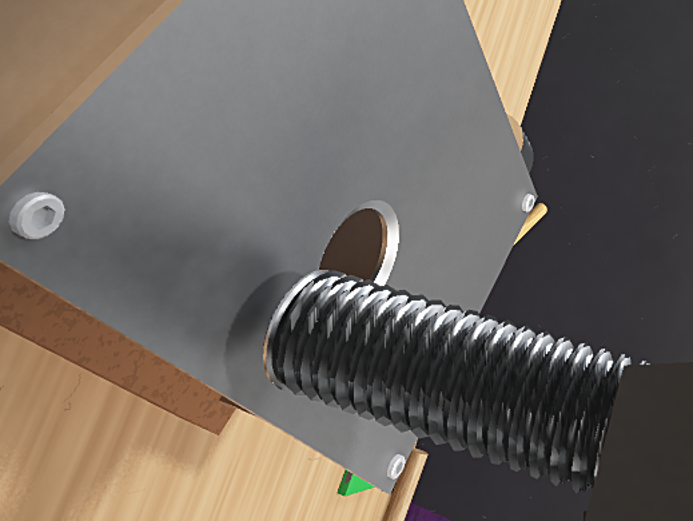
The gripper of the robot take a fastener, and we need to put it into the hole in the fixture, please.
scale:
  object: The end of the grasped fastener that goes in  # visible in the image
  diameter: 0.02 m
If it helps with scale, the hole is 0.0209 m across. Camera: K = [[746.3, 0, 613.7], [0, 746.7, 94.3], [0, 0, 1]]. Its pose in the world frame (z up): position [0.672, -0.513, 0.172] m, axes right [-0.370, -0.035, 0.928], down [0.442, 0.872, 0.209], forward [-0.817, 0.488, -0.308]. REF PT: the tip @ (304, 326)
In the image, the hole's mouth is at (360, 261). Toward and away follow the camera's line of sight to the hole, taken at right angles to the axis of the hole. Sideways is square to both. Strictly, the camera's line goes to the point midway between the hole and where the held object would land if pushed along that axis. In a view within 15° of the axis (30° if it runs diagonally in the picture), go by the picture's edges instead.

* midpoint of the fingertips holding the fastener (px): (658, 419)
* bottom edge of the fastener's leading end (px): (280, 382)
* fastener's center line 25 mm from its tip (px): (436, 368)
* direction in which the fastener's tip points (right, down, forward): [-0.94, -0.17, 0.28]
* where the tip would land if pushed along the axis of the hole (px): (268, 313)
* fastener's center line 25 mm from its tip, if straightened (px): (432, 375)
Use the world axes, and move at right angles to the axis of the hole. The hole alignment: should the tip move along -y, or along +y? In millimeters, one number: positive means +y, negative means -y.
+6.9
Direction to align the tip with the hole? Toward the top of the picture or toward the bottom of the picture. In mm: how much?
13.5 mm up
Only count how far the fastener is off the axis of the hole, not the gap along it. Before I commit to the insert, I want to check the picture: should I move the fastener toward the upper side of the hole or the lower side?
Move it toward the upper side in the picture.
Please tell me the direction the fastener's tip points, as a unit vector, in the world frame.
[0.04, 0.02, -1.00]
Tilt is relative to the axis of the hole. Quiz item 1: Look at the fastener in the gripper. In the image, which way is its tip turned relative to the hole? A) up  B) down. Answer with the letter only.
B
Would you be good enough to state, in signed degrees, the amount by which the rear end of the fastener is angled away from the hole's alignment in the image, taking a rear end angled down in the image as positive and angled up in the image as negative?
-3°
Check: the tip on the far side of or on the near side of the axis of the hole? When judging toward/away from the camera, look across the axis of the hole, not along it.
near side
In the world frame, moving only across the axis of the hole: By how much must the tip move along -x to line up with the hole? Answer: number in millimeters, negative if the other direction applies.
+22.4
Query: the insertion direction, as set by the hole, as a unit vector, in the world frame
[0.00, 0.00, -1.00]
